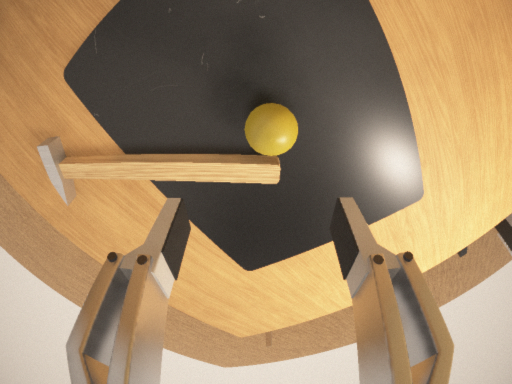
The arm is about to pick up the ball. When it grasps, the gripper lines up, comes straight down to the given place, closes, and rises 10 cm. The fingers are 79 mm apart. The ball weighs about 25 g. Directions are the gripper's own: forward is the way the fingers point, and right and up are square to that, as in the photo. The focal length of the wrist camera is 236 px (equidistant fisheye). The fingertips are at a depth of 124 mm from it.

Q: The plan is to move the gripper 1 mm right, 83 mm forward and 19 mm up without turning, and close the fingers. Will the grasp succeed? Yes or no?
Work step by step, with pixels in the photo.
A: Open fingertips: (211, 124) and (311, 123)
Their height above the table: 25 mm
Way in: clear.
The fingers overlap it by 18 mm from their tips.
Width at the pads: 41 mm
Once gripped, the pads press on it about 10° from head-on.
Weight: about 25 g
Center of mass: (271, 129), 7 mm horizontally from the middle of where it's gripped
The pads can hold that.
Answer: Yes

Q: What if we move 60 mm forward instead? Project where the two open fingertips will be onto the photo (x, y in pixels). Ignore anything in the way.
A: (207, 159) and (313, 158)

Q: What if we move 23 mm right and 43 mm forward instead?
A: (235, 171) and (348, 171)
